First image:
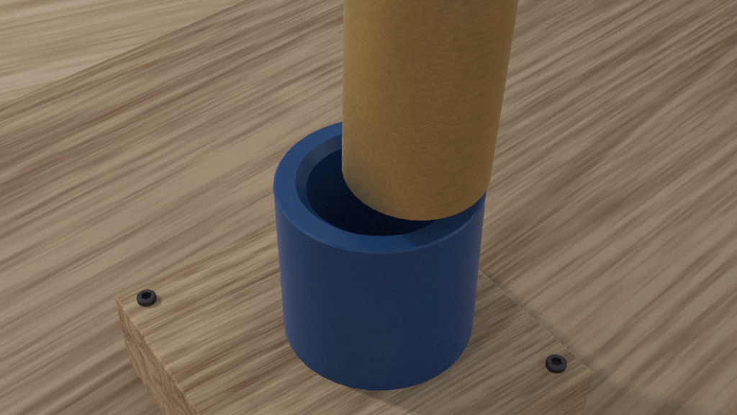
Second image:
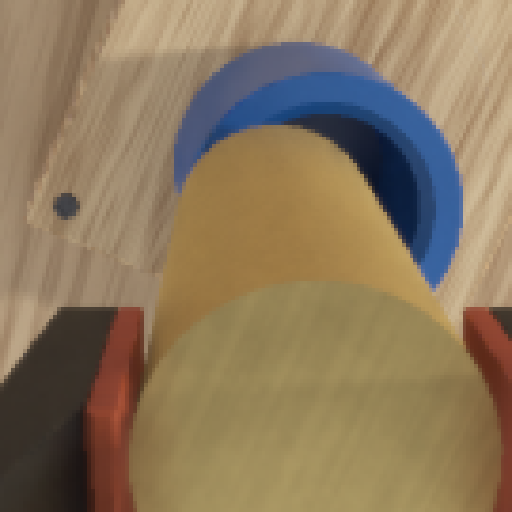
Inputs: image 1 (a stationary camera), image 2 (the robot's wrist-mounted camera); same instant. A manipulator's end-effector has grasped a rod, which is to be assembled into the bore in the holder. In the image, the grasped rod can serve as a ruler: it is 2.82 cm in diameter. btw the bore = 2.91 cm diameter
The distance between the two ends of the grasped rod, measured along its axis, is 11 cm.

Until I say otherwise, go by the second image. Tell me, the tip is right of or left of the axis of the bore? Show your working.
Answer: Tip at x=275, y=223, bore at x=325, y=213
Gap along the axis ≈ 6.6 mm
Pushed straight in, it lands at x=270, y=212
Its miss has a component of 54.3 px left
Scale that way ≈ 6.79 px/mm
Offset = 54.3 / 6.79 = 8.0 mm
=> Left
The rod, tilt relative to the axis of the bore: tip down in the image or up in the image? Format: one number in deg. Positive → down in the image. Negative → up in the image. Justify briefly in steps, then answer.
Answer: Tip at x=275, y=223
50 mm back along its center line: x=287, y=296
If it were straight, that would be at x=318, y=324
The difference has a component of 27.3 px up in the image
At about 8.59 px/mm, that's 27.3 / 8.59 = 3.2 mm
Its rear end leans asin(3.2 / 50) = 4° that way, so its tip points down in the image
=> 4
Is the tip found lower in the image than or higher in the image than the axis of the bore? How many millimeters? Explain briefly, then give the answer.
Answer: Tip at x=275, y=223, bore at x=325, y=213
Gap along the axis ≈ 6.6 mm
Pushed straight in, it lands at x=270, y=212
Its miss has a component of 1.0 px up in the image
Scale that way ≈ 6.65 px/mm
Offset = 1.0 / 6.65 = 0.2 mm
=> Higher, 0.2 mm
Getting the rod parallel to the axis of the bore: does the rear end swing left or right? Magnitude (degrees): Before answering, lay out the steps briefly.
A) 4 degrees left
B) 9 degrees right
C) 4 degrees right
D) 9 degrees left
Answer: Tip at x=275, y=223
50 mm back along its center line: x=287, y=296
If it were straight, that would be at x=318, y=324
The difference has a component of 30.4 px left
At about 8.89 px/mm, that's 30.4 / 8.89 = 3.4 mm
Its rear end leans asin(3.4 / 50) = 4° that way, so its tip points right
=> C
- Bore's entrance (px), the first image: x=379, y=178
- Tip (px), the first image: x=416, y=165
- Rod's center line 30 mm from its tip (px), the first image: x=427, y=36
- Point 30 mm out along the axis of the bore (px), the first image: x=381, y=47
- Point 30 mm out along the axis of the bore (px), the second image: x=354, y=264
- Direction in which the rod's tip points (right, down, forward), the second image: [0.00, -0.25, 0.97]
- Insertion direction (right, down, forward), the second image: [-0.07, -0.31, 0.95]
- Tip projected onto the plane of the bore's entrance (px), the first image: x=415, y=192
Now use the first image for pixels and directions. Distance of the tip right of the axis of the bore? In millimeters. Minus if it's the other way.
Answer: 7.0
